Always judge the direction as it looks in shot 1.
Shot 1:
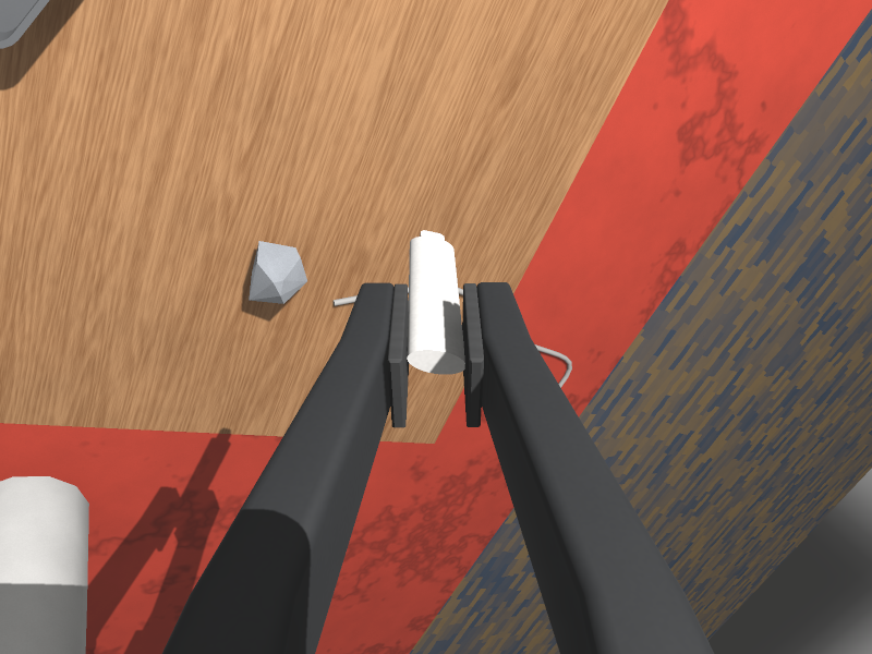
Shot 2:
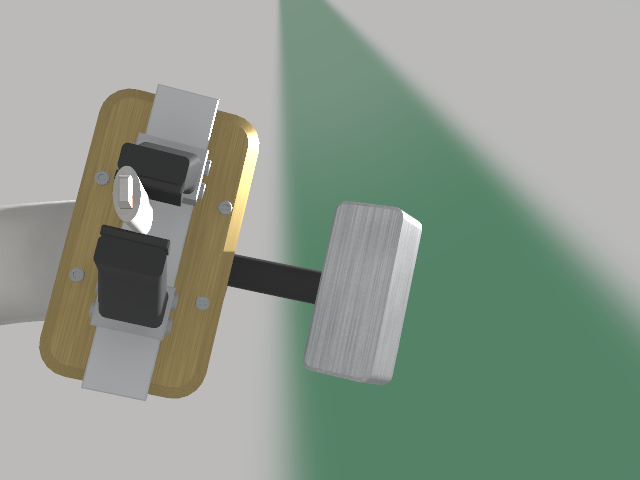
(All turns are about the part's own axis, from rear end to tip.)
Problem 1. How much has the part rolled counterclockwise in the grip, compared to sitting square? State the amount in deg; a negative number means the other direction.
-14

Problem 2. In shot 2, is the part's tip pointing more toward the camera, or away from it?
Toward
